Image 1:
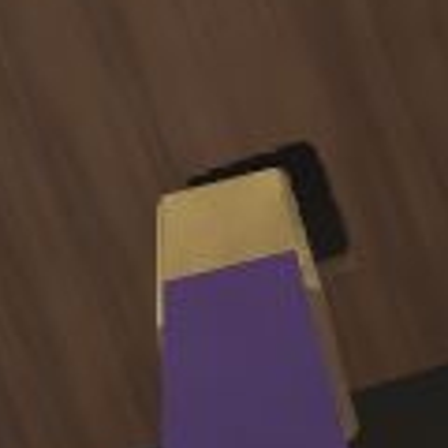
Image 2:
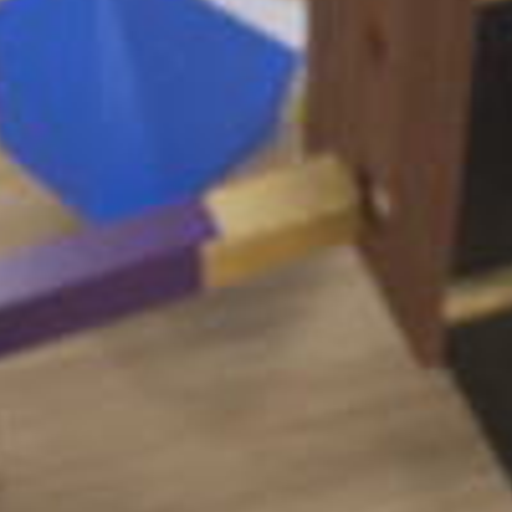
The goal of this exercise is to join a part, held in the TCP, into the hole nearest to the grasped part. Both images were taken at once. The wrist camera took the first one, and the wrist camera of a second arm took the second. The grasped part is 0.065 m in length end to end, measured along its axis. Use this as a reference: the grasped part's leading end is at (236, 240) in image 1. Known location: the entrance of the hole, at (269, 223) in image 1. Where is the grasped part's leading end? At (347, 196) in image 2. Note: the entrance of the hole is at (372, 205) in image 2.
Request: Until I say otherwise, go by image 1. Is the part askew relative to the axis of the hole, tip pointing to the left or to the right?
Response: left
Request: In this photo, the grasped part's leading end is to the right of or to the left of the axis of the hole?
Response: left
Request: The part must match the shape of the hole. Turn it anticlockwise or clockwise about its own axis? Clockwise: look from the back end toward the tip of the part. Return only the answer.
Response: anticlockwise
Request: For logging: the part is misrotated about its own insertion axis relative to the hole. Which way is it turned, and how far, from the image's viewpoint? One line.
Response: clockwise 5 degrees
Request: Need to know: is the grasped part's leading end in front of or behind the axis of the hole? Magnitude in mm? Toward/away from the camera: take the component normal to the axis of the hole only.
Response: behind, 0.4 mm
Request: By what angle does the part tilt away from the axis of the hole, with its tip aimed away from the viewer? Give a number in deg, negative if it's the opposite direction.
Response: -2
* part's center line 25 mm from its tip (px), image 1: (261, 406)
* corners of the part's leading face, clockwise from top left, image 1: (158, 198), (282, 167), (312, 283), (191, 312)
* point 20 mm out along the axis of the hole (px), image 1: (277, 330)
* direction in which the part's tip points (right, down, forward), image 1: [0.09, -0.25, 0.97]
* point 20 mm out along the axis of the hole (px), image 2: (230, 242)
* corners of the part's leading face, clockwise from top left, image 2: (335, 153), (360, 198), (359, 239), (334, 194)
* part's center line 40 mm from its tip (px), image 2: (62, 288)
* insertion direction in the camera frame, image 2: [0.94, -0.27, 0.22]
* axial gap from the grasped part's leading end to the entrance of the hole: 2.7 mm
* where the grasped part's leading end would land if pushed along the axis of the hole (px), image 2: (365, 191)
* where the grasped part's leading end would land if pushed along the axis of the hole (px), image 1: (236, 228)
